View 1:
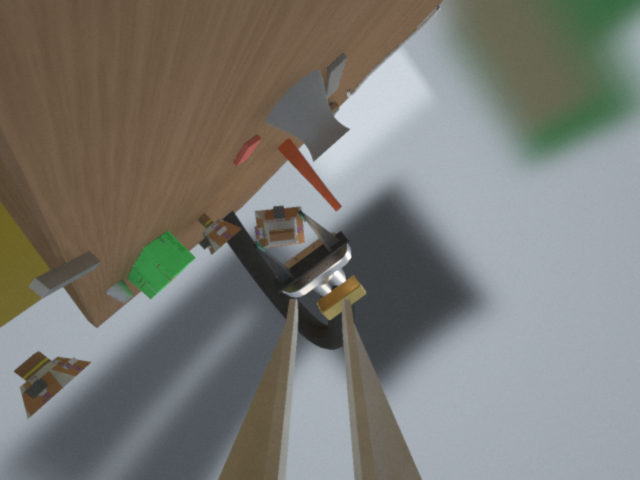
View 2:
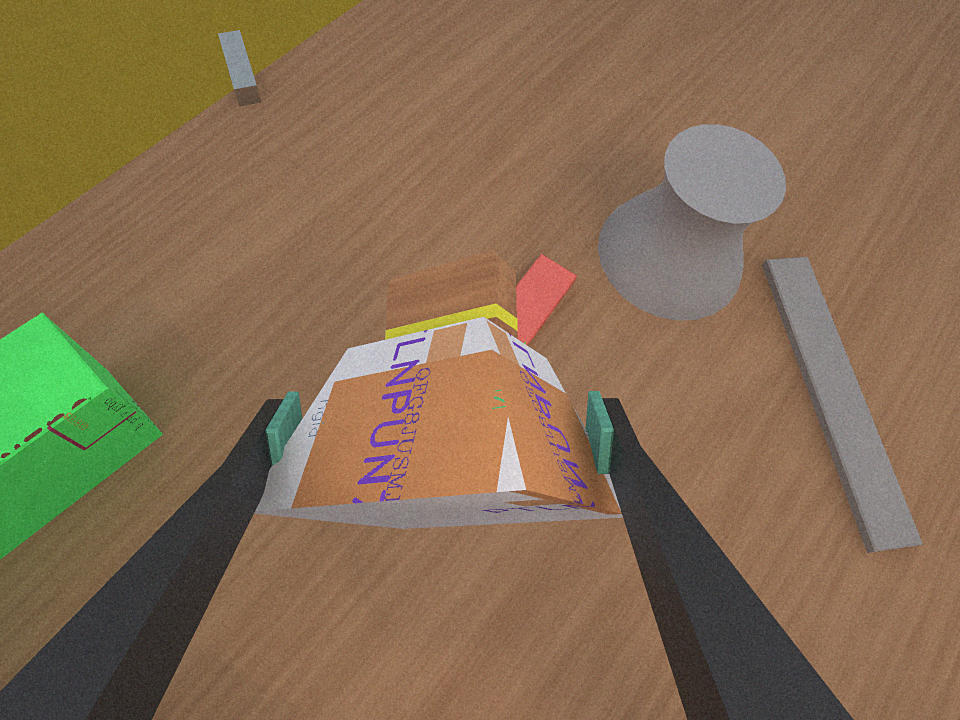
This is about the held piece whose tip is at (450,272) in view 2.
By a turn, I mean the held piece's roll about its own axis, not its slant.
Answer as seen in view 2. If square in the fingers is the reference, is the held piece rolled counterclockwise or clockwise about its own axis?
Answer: Counterclockwise
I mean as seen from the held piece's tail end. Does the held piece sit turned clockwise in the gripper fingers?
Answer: No
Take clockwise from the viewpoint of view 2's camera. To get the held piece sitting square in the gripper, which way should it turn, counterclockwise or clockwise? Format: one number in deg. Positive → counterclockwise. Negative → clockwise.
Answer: -31
